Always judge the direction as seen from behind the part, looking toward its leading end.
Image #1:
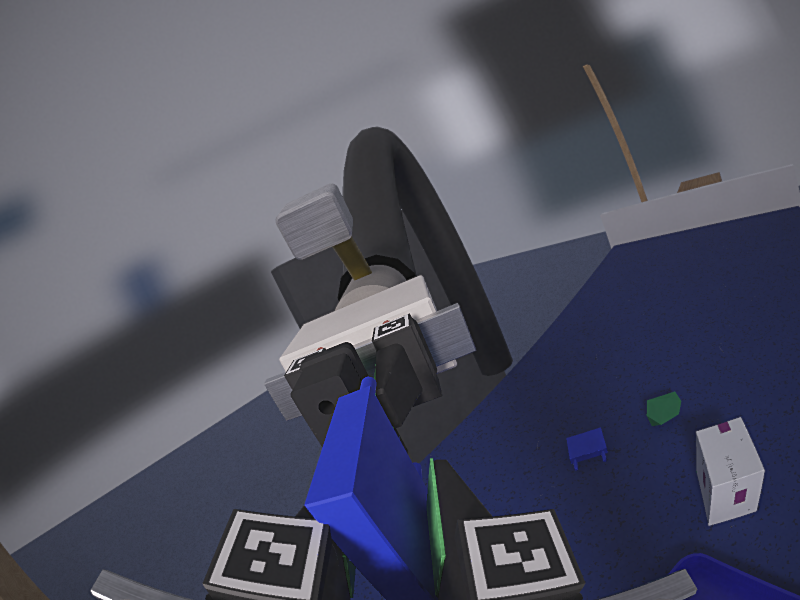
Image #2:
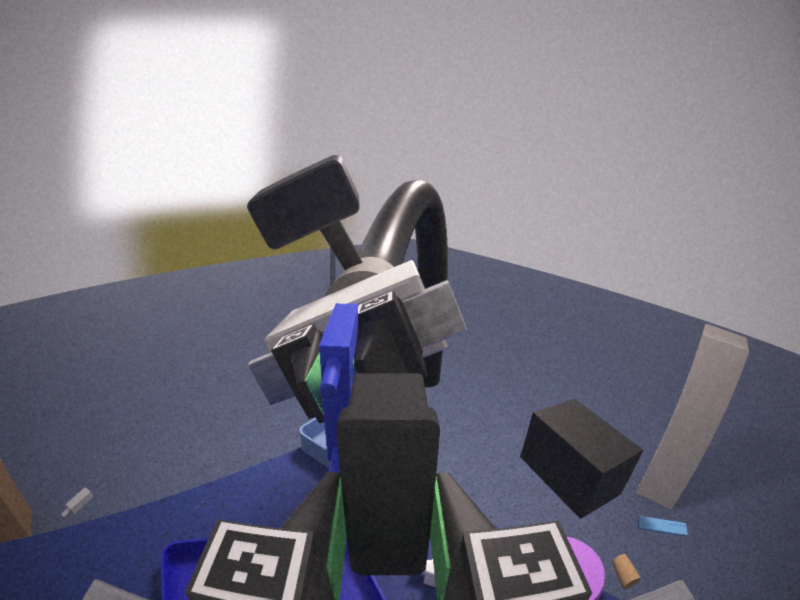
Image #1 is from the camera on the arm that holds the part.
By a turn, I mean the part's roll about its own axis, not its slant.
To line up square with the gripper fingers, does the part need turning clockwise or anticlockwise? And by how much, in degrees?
25° clockwise
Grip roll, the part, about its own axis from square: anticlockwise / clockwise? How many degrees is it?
25° anticlockwise
